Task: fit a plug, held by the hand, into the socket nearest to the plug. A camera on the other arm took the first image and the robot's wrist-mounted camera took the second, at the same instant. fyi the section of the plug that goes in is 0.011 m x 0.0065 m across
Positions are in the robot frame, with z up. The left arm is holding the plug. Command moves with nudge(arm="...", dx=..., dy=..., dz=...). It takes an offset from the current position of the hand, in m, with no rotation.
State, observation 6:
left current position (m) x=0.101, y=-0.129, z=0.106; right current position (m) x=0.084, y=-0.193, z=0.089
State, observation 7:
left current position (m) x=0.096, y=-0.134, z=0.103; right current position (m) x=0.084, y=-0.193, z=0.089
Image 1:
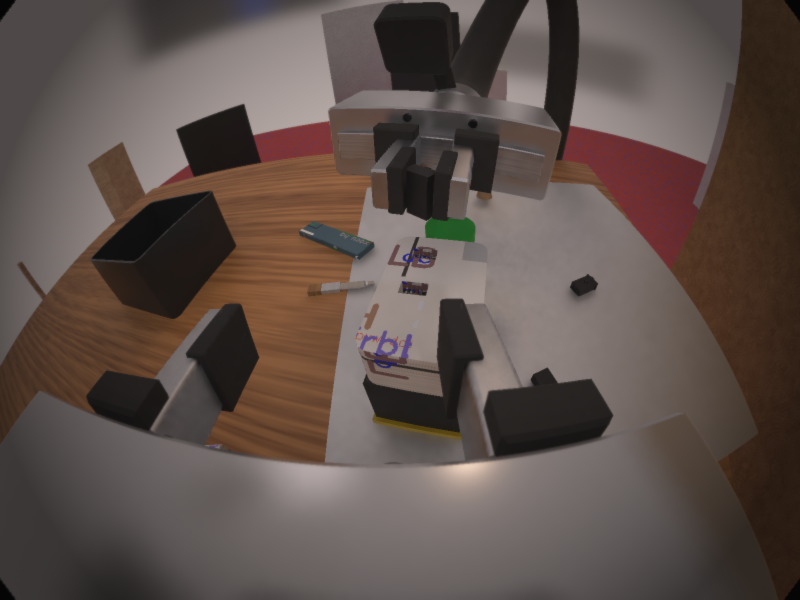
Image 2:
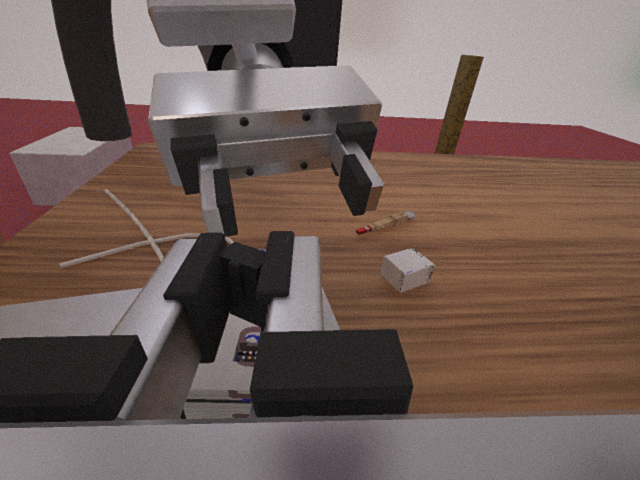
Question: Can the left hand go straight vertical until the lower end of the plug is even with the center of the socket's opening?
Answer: nudge(arm="left", dx=0.000, dy=0.000, dz=-0.020)
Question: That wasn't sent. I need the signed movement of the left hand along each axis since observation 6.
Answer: x=-0.005, y=-0.005, z=-0.003
